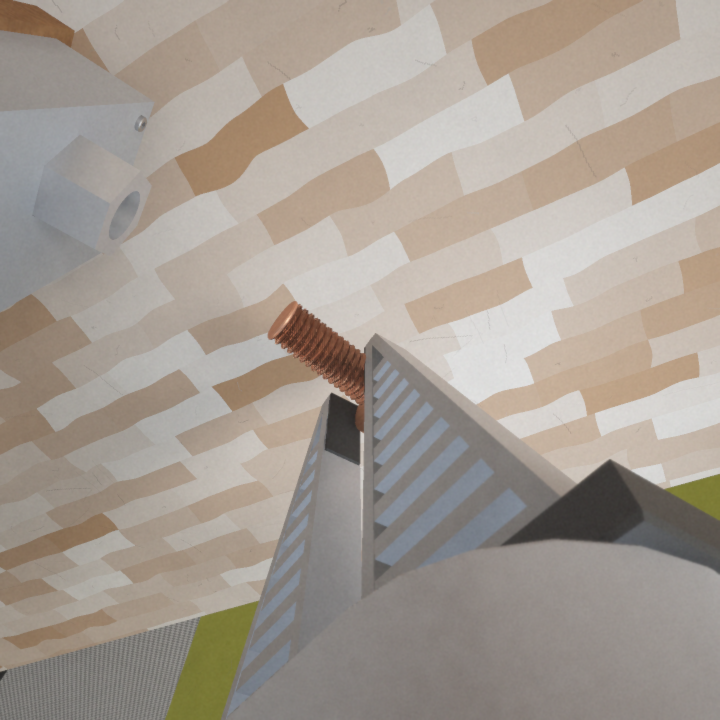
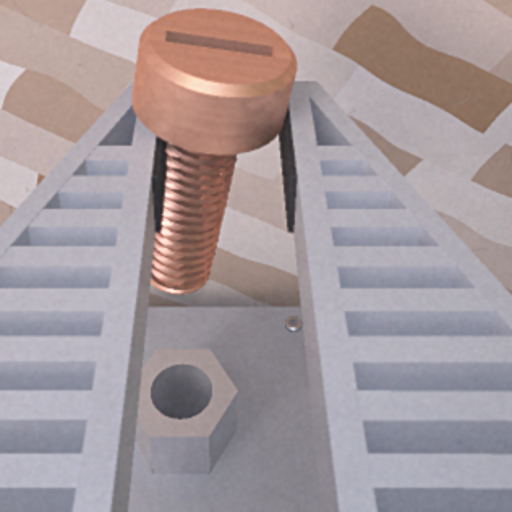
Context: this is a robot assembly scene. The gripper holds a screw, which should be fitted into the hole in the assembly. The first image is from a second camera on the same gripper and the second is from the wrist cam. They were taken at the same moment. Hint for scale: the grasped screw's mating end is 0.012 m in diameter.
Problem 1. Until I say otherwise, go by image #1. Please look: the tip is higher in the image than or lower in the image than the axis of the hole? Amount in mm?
Lower, 3.0 mm
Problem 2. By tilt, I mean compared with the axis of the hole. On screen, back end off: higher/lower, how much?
Lower, 8°
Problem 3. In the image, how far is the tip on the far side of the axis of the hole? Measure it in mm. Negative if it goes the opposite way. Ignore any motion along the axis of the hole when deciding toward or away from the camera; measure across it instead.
-4.5
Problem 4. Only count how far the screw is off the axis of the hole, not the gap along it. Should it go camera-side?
No.
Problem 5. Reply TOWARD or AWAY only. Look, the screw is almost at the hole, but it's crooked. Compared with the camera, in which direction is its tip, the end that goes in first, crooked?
TOWARD
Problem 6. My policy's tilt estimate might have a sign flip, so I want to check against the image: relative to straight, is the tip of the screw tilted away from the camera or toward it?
The tip is tilted toward the camera.
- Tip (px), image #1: (280, 318)
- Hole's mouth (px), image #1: (124, 215)
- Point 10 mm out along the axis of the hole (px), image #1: (165, 238)
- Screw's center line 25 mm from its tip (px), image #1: (356, 375)
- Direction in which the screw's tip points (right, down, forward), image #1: [-0.74, -0.57, -0.35]
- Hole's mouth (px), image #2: (181, 390)
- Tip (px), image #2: (176, 269)
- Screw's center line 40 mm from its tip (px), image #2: (214, 75)
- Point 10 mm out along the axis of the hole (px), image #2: (179, 360)
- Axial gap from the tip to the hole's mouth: 42.5 mm
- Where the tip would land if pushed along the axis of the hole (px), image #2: (183, 414)
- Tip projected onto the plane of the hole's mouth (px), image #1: (112, 223)
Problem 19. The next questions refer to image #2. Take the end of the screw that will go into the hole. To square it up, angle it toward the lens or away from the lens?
Away from the lens
